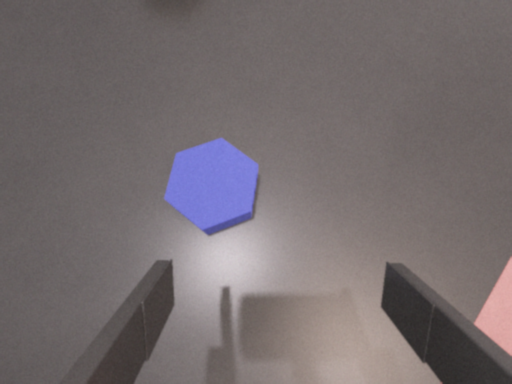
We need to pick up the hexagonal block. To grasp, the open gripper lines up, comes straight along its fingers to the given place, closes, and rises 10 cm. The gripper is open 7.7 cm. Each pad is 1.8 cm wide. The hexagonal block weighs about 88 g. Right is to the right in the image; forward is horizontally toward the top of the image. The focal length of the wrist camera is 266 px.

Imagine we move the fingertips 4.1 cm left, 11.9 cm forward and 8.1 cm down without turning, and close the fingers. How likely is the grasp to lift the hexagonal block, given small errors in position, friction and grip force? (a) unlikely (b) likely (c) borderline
a

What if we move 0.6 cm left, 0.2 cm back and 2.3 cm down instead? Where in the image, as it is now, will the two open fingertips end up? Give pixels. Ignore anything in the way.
(175, 285) and (347, 287)

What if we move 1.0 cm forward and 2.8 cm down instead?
(191, 258) and (352, 260)

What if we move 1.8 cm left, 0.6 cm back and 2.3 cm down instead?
(145, 296) and (320, 298)

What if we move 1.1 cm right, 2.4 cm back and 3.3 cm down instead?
(213, 337) and (381, 339)

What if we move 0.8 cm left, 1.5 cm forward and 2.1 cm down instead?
(171, 246) and (338, 249)

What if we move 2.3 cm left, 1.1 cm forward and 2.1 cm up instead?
(81, 242) and (336, 245)

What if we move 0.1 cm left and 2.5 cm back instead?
(164, 361) and (392, 363)

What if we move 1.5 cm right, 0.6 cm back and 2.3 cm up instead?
(202, 303) and (476, 306)
